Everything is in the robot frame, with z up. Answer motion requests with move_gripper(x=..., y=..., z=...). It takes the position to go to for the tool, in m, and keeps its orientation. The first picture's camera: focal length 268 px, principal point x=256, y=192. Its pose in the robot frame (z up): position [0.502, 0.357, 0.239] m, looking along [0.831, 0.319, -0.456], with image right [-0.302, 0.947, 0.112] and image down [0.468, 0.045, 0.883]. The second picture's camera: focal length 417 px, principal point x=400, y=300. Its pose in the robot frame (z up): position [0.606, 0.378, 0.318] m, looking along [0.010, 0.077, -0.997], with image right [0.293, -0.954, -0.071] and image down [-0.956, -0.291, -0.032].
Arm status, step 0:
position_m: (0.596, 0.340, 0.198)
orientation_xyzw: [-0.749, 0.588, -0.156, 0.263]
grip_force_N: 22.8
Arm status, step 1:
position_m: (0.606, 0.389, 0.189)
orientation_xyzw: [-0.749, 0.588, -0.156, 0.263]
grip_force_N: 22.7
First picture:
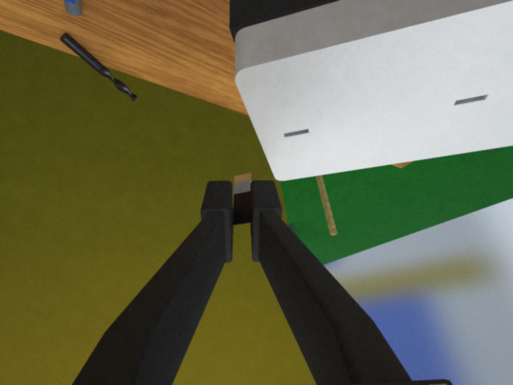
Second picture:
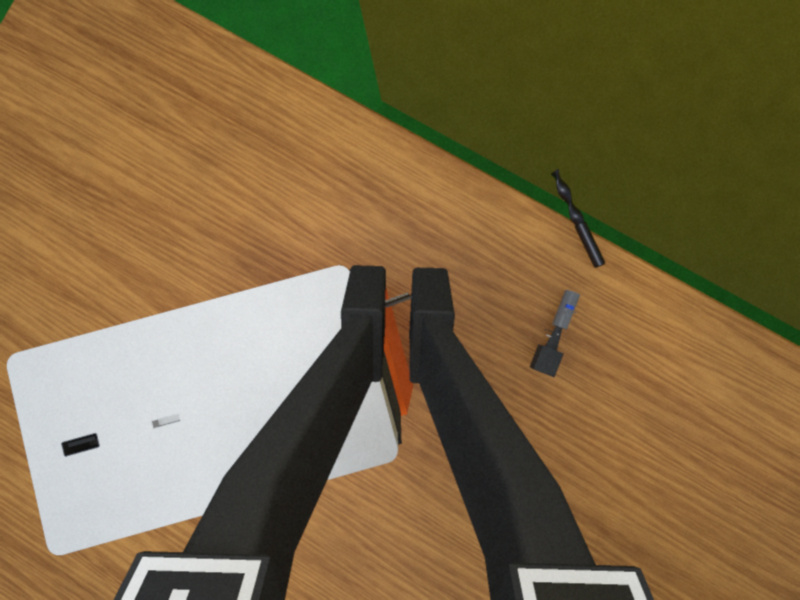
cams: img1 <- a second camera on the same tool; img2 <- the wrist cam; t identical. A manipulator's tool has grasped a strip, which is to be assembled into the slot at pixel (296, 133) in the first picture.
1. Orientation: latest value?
[-0.749, 0.588, -0.156, 0.263]
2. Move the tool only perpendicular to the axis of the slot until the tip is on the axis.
move_gripper(x=0.574, y=0.402, z=0.191)
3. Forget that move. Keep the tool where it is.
move_gripper(x=0.606, y=0.389, z=0.189)
